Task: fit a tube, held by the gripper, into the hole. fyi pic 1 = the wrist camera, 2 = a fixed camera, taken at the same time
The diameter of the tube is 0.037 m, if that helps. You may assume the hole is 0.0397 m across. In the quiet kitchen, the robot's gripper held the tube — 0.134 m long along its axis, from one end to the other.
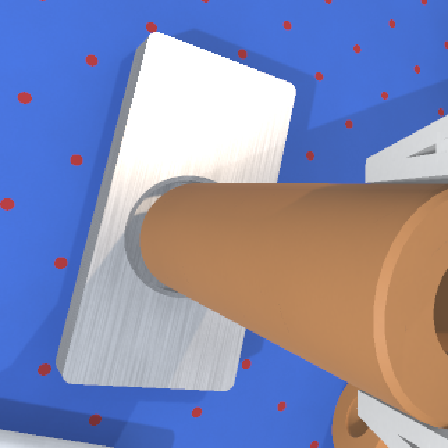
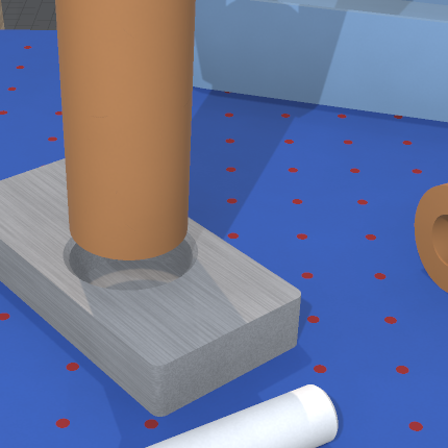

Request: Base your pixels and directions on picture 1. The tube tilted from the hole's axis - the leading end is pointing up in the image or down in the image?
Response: up
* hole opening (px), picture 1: [190, 236]
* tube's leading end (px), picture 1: [197, 237]
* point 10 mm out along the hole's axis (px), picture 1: [199, 237]
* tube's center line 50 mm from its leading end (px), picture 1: [256, 252]
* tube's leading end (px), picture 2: [128, 226]
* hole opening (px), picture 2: [130, 251]
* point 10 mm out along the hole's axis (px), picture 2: [129, 224]
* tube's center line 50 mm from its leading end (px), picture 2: [126, 74]
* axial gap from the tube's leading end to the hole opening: 10 mm
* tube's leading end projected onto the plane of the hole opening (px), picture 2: [130, 251]
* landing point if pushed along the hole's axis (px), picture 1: [189, 236]
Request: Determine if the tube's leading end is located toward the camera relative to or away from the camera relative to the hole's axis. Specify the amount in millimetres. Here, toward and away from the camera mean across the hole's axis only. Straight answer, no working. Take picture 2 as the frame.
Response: 0 mm
